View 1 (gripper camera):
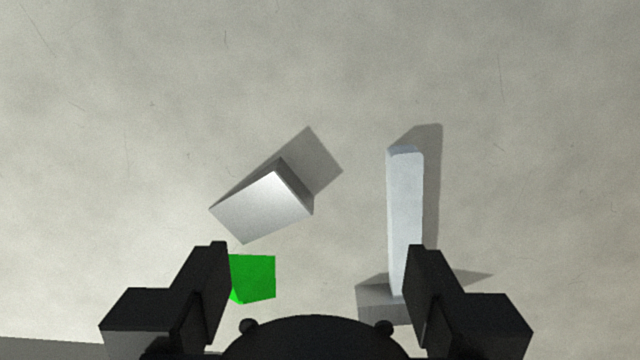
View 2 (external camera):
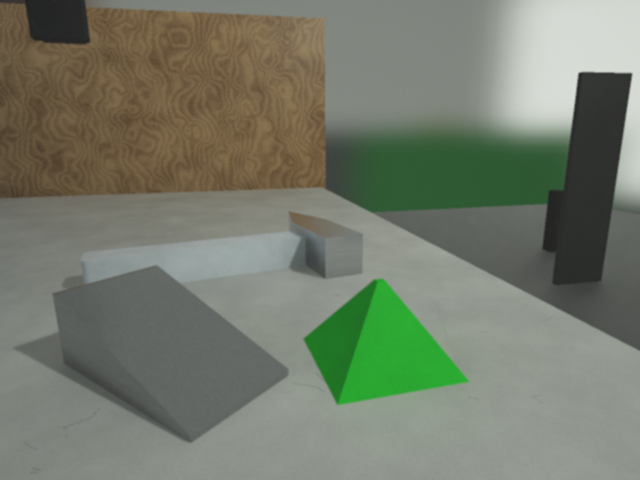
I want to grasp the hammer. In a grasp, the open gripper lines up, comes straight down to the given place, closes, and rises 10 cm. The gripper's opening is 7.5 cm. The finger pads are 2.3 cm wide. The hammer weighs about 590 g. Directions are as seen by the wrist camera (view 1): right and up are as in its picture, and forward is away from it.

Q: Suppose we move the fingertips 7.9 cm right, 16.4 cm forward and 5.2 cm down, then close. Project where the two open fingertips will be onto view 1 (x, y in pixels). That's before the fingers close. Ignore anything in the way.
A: (362, 272) and (440, 273)

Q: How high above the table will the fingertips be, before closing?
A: 1.2 cm

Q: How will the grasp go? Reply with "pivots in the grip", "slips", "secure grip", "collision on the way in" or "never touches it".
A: secure grip

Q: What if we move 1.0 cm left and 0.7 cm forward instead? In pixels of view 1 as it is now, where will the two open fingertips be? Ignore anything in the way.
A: (212, 261) and (378, 264)

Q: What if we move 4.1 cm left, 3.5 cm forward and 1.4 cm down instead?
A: (172, 273) and (310, 275)

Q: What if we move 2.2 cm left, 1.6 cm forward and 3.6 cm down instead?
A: (194, 331) and (349, 333)

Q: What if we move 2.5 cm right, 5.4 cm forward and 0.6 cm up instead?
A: (297, 231) and (422, 233)
